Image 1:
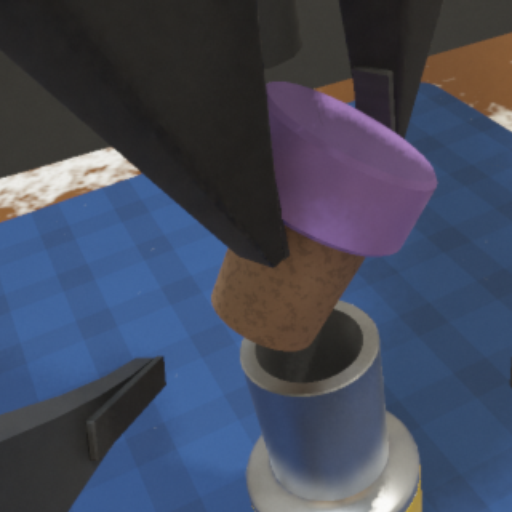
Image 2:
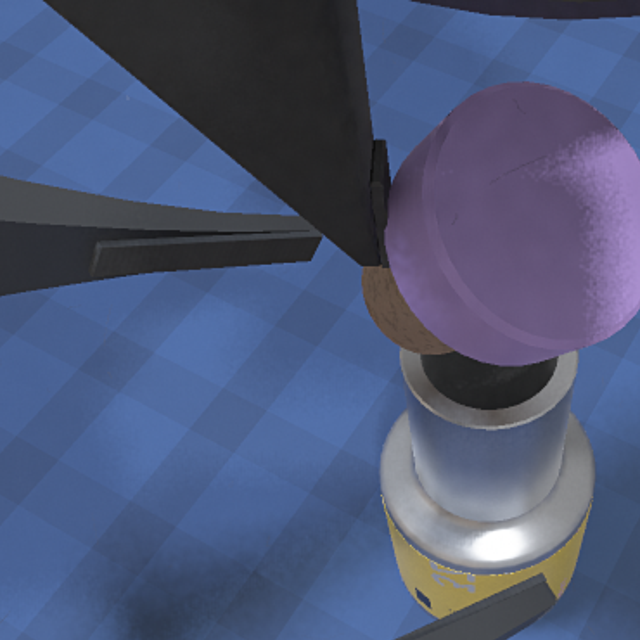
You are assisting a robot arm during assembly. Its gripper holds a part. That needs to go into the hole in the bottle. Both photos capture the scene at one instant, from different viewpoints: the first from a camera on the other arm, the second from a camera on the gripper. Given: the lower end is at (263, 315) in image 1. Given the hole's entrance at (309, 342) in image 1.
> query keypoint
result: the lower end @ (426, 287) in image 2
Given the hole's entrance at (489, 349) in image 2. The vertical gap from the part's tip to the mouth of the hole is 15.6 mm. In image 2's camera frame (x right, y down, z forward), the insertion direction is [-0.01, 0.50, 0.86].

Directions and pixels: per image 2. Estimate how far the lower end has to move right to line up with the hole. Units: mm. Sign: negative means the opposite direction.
+9.9
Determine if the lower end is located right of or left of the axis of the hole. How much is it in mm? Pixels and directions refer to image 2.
left, 9.9 mm
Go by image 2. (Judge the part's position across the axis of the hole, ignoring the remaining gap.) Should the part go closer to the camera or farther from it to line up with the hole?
Closer
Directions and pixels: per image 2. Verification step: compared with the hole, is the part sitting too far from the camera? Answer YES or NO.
YES
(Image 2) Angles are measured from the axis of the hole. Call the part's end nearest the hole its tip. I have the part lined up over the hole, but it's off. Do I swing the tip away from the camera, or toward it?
Toward the camera.
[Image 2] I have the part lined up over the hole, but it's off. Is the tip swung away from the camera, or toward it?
Away from the camera.
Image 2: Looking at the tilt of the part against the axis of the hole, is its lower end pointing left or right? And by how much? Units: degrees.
left, 25°
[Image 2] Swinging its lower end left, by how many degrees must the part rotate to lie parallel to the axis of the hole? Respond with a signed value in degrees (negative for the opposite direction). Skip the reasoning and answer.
-25
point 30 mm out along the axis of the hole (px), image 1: (286, 227)
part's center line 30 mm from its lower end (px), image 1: (330, 178)
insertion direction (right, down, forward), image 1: [0.09, 0.67, 0.73]
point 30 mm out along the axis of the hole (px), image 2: (491, 233)
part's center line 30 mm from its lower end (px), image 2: (517, 233)
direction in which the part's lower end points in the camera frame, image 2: [-0.45, 0.12, 0.88]
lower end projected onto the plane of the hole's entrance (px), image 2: (431, 343)
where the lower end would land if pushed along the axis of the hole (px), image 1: (277, 370)
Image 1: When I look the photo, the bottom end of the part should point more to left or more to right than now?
right
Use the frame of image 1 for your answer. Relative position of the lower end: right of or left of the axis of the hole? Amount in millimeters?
left, 7.8 mm
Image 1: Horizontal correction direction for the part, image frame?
right
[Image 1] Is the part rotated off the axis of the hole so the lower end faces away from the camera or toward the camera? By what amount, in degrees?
toward, 6°
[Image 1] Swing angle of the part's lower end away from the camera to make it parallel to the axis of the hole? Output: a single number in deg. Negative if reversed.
+6
